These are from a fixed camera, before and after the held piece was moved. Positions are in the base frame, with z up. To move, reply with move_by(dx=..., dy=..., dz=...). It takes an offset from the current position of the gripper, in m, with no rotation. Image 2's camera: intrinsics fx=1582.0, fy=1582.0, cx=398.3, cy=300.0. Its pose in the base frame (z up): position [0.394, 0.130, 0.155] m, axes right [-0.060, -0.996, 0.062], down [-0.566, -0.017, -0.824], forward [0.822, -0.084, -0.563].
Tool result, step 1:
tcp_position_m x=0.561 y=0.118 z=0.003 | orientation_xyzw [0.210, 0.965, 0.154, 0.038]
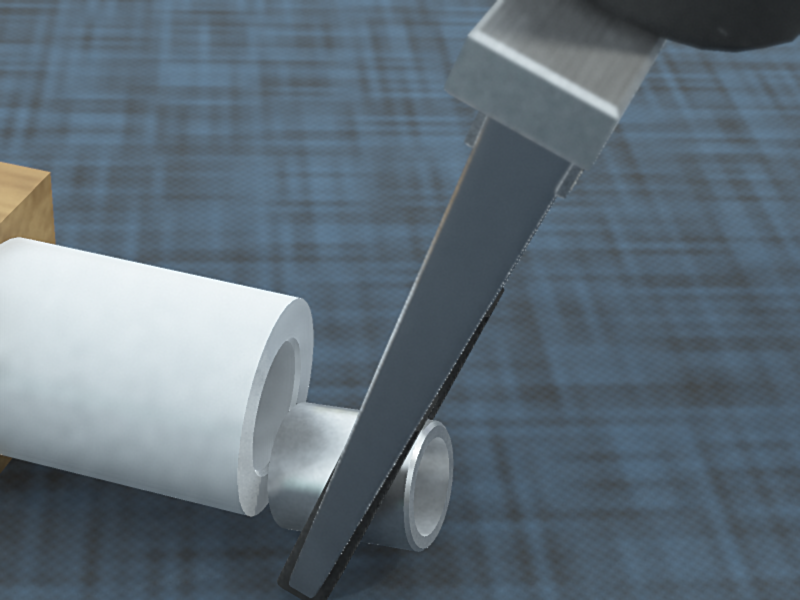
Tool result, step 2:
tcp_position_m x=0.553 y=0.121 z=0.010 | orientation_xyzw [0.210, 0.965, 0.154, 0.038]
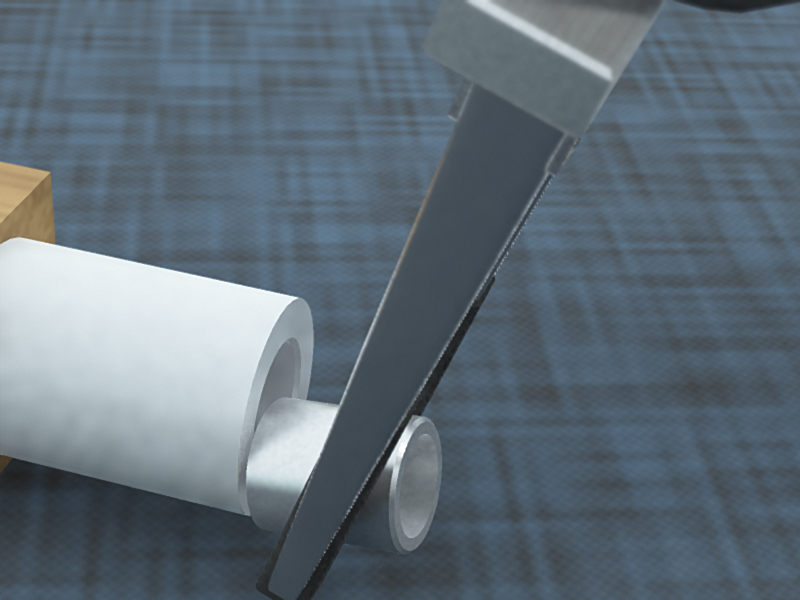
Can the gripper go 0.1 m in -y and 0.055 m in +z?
move_by(dx=0.000, dy=-0.100, dz=0.055)
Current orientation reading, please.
[0.210, 0.965, 0.154, 0.038]
